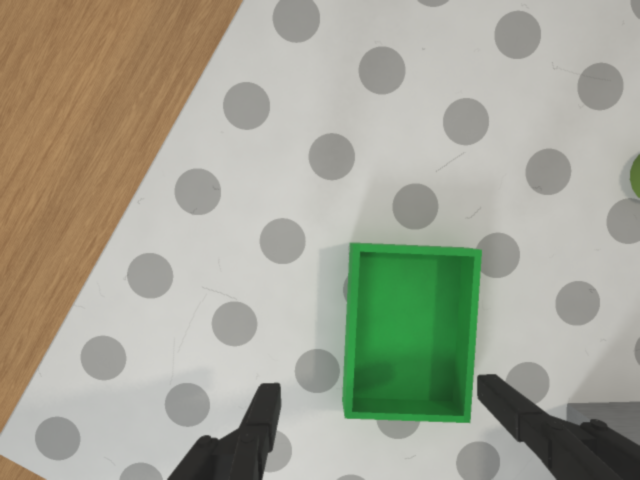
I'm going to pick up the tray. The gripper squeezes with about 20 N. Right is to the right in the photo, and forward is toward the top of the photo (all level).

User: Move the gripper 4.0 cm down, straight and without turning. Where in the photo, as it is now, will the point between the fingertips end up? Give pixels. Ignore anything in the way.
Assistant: (366, 356)

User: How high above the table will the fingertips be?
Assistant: 0.4 cm

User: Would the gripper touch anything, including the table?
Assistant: Yes.

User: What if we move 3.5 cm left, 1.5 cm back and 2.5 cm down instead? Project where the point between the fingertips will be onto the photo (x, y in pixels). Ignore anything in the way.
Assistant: (307, 393)

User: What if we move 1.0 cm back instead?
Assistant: (379, 410)
